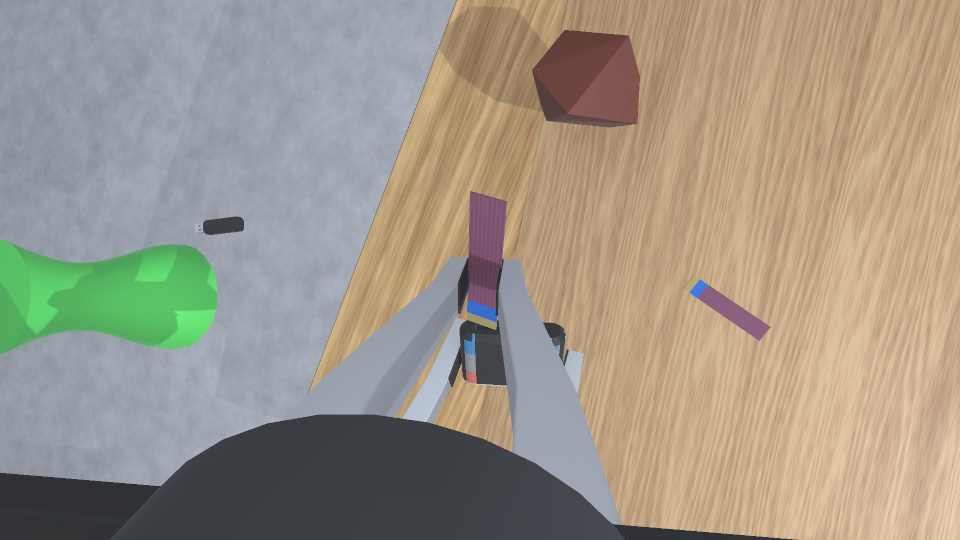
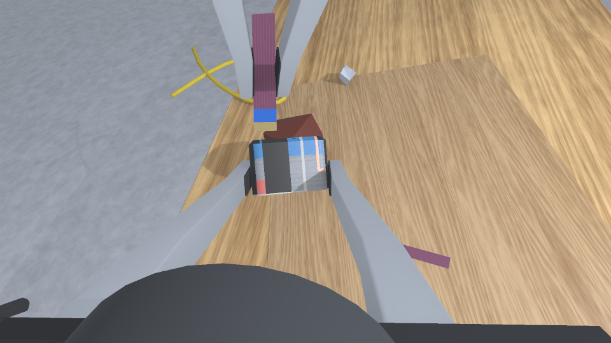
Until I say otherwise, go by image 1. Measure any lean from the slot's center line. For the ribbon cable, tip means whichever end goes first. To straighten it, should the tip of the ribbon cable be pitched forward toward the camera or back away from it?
The tip should be pitched forward toward the camera.
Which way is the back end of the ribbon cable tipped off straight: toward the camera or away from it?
The back end is tipped toward the camera.
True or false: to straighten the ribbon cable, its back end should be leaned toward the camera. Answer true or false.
false
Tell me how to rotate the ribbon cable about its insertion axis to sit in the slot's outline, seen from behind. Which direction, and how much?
Counterclockwise, 18 degrees
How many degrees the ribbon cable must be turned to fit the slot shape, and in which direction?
18° counterclockwise
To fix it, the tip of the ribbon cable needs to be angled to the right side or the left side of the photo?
It needs to be angled to the right side.
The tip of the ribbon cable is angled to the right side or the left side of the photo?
It is angled to the left side.
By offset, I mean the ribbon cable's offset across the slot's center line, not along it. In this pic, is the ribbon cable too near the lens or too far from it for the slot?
Too near
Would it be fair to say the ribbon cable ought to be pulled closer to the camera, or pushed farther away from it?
pushed
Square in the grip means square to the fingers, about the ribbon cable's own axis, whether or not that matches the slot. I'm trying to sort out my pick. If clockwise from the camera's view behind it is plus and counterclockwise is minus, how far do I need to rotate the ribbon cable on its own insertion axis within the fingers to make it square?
-18°
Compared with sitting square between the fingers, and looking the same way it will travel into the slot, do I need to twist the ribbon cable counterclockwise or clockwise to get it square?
counterclockwise
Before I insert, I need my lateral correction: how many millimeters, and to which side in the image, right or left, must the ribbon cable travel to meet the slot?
3.6 mm, right
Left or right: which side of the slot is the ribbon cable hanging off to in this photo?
left
